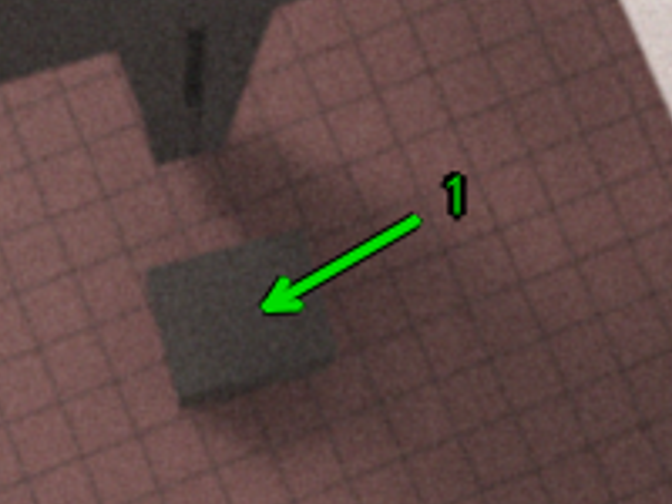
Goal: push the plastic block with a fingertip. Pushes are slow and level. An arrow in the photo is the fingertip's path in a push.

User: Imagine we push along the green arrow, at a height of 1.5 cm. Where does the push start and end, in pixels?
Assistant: From (414, 220) to (267, 307)

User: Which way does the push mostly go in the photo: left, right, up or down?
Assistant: left

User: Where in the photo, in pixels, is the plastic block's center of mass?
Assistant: (239, 321)

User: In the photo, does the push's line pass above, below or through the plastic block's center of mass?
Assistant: Through it

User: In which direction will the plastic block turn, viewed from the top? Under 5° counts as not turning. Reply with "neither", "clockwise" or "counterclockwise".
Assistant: neither
